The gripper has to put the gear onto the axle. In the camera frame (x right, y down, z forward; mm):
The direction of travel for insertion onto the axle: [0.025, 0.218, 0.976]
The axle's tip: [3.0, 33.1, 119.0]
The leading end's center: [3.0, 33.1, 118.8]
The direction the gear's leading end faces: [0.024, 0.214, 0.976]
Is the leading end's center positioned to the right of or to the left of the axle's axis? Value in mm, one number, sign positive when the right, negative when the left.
0
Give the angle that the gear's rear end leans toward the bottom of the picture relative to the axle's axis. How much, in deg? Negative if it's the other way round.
0.2
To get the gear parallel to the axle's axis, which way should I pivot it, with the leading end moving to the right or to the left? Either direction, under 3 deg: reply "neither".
neither
